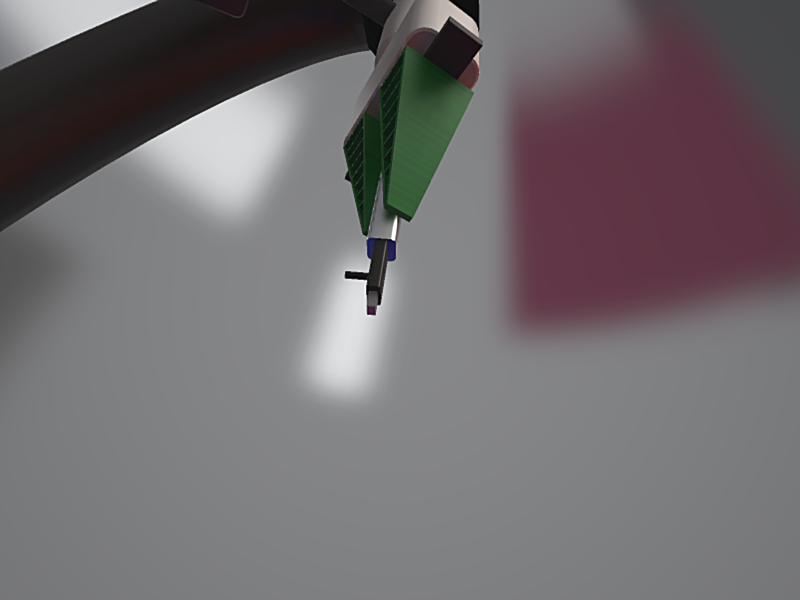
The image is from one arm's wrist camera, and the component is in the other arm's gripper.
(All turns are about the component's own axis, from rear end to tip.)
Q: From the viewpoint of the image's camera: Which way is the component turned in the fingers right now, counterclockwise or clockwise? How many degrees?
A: 31 degrees counterclockwise
